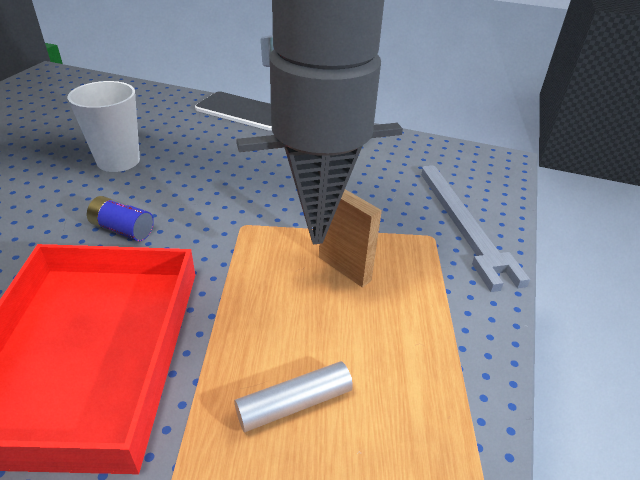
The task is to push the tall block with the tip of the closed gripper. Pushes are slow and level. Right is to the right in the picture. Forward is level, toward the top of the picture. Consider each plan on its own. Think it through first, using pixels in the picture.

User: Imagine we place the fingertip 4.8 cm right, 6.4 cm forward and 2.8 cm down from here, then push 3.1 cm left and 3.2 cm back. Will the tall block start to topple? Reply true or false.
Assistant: Center of mass: [347, 235]
Path: [364, 223] to [333, 243]
The push is 4.6 cm up, and the edge of the base is 0.7 cm past the center of mass.
Tipping takes table friction over about 0.2, and most tables have more.
Answer: true

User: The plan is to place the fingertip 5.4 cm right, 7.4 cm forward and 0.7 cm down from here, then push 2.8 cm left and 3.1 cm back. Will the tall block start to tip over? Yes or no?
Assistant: Center of mass: [347, 235]
Path: [372, 201] to [345, 219]
The push is 6.7 cm up, and the edge of the base is 0.7 cm past the center of mass.
Tipping takes table friction over about 0.1, and most tables have more.
Answer: Yes
